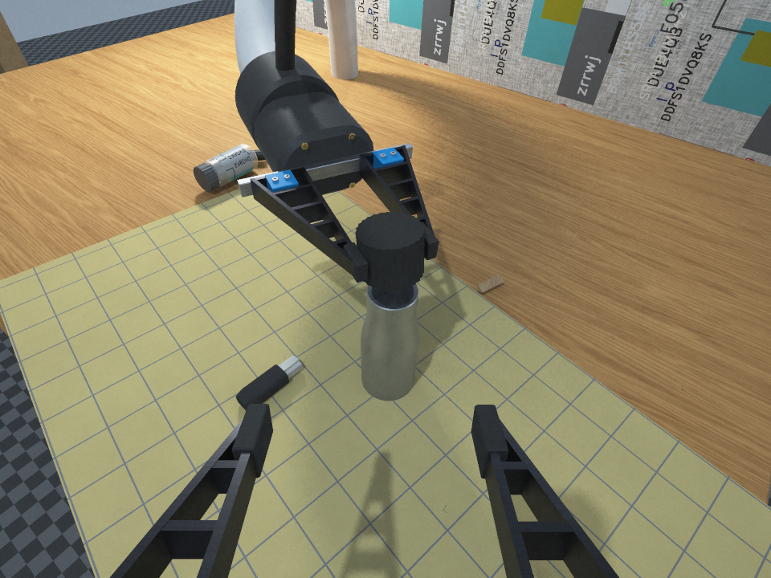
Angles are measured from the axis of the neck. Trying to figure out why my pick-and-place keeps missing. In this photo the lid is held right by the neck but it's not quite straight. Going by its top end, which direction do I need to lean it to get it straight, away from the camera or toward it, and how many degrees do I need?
Toward the camera, 5°
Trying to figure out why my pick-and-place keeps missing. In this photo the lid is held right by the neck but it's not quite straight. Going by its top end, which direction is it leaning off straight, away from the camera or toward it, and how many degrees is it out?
Away from the camera, 5°
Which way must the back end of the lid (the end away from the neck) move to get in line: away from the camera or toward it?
Toward it
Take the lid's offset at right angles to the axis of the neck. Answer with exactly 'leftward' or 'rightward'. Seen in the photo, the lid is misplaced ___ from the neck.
leftward
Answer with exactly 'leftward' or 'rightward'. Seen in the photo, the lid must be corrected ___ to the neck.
rightward
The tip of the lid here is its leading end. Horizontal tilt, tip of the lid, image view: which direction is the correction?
Left
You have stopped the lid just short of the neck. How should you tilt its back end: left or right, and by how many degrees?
Right, 5°
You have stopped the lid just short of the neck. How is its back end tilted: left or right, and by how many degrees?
Left, 5°
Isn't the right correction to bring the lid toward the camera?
No
